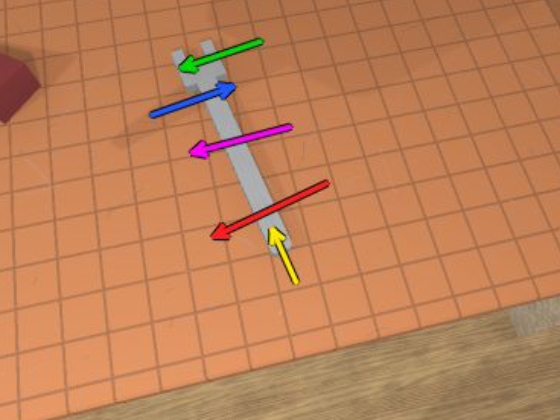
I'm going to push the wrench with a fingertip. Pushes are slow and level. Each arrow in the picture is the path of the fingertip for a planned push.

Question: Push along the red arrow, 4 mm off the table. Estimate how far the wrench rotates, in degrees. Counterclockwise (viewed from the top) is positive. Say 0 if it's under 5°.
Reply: -25
